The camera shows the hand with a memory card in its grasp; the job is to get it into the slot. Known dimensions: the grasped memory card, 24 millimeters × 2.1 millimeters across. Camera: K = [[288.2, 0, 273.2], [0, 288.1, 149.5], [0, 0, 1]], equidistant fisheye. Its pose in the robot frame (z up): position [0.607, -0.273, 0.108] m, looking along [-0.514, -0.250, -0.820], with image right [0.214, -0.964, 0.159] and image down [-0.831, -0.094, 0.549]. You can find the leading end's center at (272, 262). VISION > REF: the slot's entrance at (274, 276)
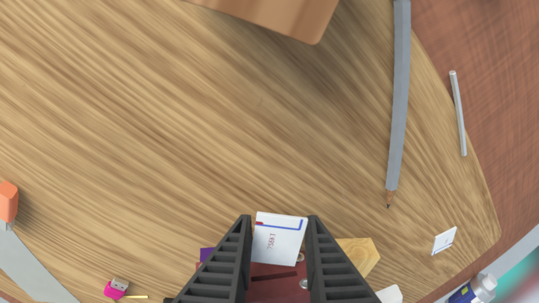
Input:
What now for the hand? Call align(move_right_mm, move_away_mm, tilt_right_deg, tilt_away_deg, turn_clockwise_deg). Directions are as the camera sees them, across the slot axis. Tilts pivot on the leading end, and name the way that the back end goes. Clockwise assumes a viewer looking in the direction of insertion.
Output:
align(1.0, -3.8, -9, -10, -10)

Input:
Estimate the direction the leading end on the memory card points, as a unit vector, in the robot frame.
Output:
[-0.99, -0.03, 0.15]

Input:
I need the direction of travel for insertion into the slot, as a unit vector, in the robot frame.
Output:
[-0.98, -0.22, 0.00]

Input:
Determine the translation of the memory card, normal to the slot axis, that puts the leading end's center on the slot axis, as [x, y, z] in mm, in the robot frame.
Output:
[0.1, -0.4, 3.9]

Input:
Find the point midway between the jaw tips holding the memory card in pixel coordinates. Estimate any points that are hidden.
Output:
(278, 227)

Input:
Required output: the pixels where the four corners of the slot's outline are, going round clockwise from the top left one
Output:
(250, 276), (296, 270), (297, 275), (251, 281)

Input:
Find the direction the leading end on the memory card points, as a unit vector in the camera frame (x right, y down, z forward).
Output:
[-0.16, 0.91, 0.39]

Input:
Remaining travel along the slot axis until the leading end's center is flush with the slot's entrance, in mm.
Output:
8.0 mm

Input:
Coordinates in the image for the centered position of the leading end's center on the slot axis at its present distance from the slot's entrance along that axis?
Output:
(274, 268)

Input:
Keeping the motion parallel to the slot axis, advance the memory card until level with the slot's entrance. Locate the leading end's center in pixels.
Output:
(272, 270)
